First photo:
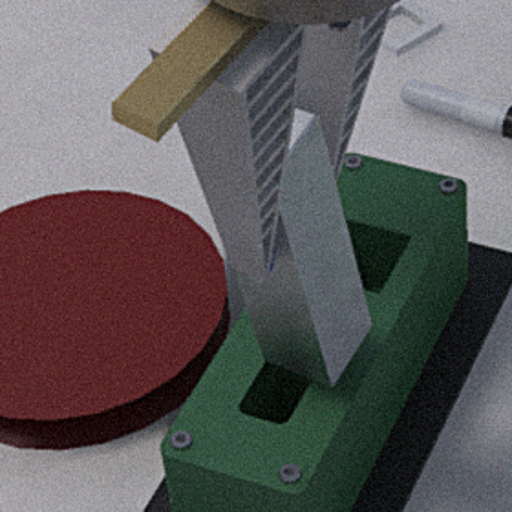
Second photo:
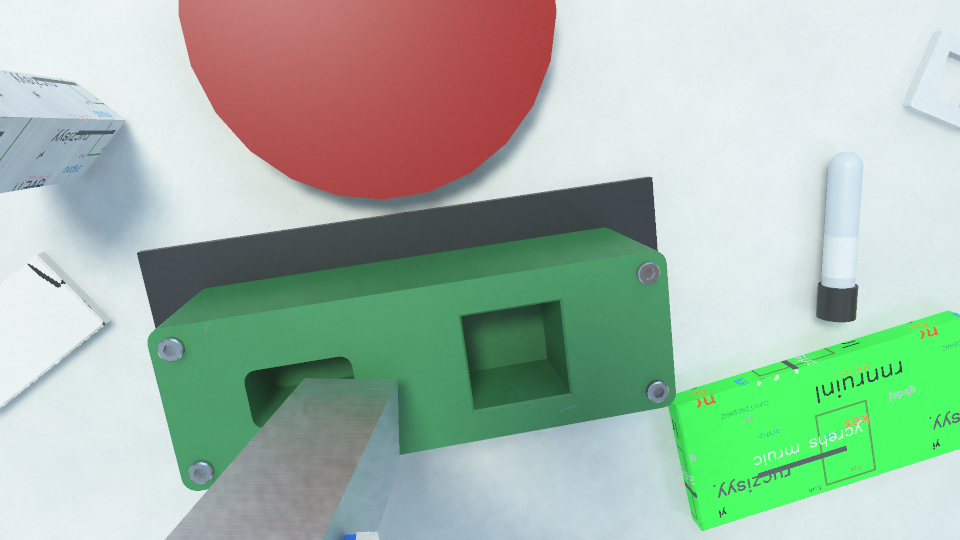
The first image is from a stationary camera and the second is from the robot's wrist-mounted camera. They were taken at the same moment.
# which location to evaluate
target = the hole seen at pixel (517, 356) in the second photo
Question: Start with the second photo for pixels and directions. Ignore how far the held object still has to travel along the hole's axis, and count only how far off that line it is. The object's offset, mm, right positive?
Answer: -44 mm
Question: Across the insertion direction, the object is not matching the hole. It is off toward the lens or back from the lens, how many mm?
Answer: Back from the lens, 7 mm.
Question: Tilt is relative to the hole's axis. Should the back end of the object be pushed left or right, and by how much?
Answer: Right, 9.3°
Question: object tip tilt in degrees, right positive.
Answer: 9.3
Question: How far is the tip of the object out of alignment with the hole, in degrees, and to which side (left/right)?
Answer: 9.3 degrees, right
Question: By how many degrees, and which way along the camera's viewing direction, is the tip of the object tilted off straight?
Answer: 2.4° away from the camera
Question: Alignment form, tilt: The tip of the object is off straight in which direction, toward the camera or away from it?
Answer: The tip is off straight by 2.4° away from the camera.
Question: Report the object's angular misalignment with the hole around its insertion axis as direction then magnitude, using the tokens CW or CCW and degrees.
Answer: CW 7.5
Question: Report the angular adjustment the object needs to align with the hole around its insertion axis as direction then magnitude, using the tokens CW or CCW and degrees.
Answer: CCW 7.5
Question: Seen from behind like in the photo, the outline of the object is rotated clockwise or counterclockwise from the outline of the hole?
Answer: clockwise
